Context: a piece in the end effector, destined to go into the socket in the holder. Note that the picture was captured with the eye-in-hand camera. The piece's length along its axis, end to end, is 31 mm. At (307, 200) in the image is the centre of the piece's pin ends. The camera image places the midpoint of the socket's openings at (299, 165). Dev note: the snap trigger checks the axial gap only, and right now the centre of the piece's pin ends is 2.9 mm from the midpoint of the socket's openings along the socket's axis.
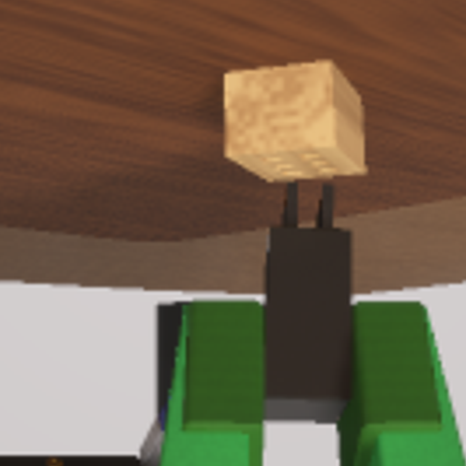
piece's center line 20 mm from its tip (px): (304, 331)
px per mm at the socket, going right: 7.4
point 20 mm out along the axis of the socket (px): (305, 313)
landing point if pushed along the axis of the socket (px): (306, 180)
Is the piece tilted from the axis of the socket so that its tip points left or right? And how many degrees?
3.0° right
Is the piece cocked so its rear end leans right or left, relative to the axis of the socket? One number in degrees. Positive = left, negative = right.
3.0
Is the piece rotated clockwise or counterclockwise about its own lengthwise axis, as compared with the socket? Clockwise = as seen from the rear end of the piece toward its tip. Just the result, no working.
clockwise
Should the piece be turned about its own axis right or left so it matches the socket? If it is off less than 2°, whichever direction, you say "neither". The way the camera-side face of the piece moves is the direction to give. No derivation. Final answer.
left
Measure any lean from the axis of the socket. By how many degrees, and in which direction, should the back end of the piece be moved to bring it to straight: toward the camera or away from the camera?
14.4°, away from the camera
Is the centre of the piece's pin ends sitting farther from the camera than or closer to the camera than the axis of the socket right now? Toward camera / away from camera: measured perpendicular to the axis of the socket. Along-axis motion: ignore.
farther
